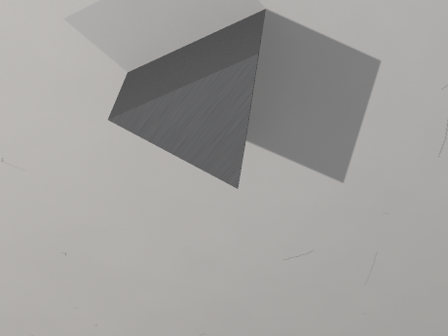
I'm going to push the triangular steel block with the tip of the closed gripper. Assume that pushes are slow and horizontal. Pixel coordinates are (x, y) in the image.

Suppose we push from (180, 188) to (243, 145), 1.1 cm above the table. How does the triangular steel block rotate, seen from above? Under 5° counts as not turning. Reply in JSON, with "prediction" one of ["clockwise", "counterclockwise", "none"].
{"prediction": "counterclockwise"}
